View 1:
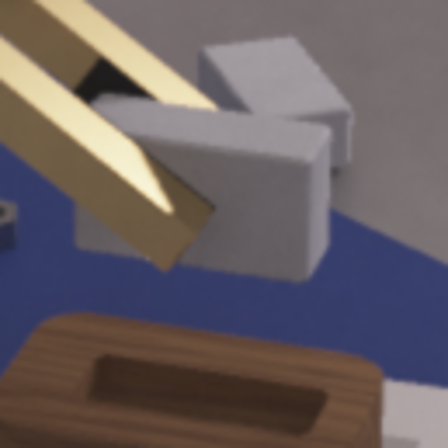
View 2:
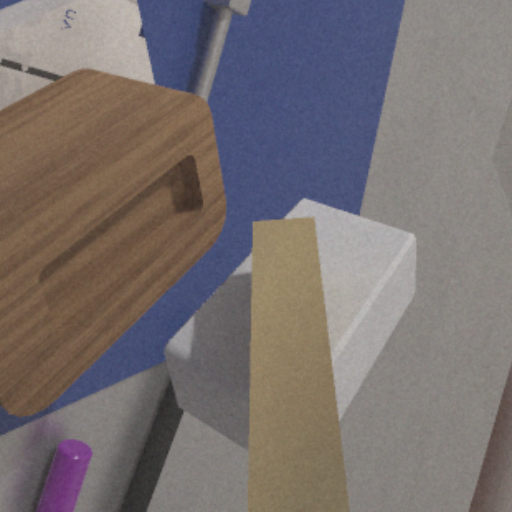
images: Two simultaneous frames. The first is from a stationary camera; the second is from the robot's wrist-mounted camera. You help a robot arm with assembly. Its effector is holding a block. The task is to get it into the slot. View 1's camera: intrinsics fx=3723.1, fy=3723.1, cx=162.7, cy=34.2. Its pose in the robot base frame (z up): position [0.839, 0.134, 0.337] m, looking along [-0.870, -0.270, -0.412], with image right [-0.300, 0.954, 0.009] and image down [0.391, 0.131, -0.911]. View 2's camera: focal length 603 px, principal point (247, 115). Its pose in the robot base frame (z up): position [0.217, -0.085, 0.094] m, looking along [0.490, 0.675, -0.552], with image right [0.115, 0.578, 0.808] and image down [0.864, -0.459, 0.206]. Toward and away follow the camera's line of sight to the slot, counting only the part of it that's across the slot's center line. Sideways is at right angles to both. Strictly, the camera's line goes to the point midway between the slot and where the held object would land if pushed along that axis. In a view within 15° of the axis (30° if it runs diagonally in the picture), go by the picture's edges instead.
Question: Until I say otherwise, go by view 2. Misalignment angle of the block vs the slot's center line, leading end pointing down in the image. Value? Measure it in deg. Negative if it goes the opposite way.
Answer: 0
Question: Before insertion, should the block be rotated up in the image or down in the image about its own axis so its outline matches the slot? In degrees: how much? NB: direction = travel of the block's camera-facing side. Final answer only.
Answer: 0°
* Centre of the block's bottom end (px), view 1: (200, 248)
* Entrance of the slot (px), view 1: (201, 394)
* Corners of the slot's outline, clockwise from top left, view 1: (98, 352), (332, 391), (307, 437), (68, 397)
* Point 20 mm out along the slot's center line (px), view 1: (202, 293)
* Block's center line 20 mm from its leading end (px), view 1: (202, 143)
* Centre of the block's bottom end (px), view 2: (246, 291)
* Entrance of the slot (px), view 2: (132, 237)
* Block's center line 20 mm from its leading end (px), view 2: (346, 337)
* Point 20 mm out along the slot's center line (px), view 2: (207, 271)
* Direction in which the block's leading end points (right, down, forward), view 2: [-0.81, -0.20, 0.55]
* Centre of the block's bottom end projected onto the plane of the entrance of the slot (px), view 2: (132, 239)
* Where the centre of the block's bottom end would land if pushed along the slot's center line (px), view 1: (198, 395)
